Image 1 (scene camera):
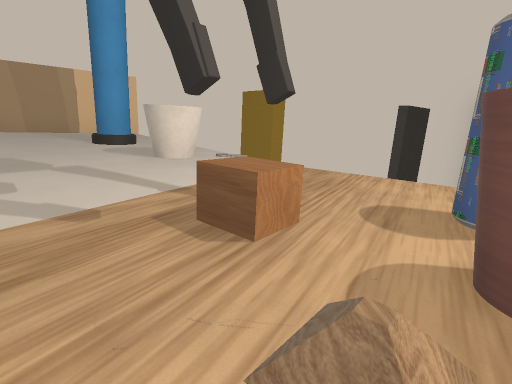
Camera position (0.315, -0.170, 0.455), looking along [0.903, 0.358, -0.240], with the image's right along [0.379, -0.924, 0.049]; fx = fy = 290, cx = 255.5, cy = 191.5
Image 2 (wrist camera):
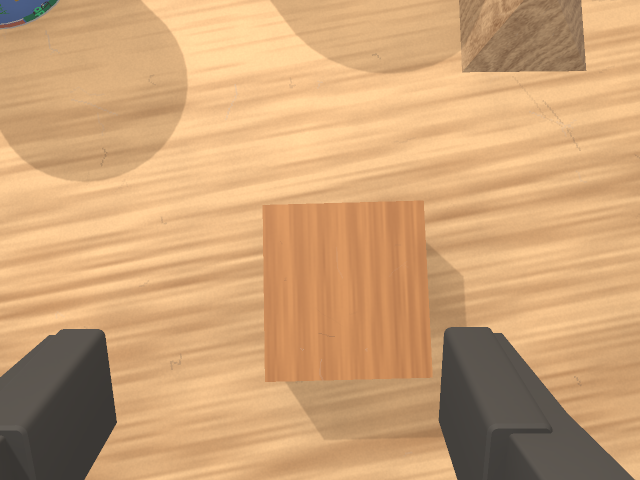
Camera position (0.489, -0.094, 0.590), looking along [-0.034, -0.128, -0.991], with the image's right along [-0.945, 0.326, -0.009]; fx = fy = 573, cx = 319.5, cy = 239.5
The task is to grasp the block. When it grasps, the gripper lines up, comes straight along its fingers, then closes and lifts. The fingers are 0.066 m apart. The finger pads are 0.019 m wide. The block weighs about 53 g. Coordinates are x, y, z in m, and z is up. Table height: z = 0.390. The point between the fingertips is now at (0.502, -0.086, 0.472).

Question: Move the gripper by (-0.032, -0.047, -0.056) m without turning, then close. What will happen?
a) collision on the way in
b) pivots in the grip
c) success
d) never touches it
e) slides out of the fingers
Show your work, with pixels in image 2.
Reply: Open fingertips: (235, 177) and (448, 175)
Their height above the table: 0.026 m
Way in: clear.
The fingers overlap it by 0.019 m from their tips.
Width at the pads: 0.045 m
Once gripped, the pads press on it head-on.
Weight: about 53 g
Center of mass: (343, 292)
The pads can hold that.
Answer: c
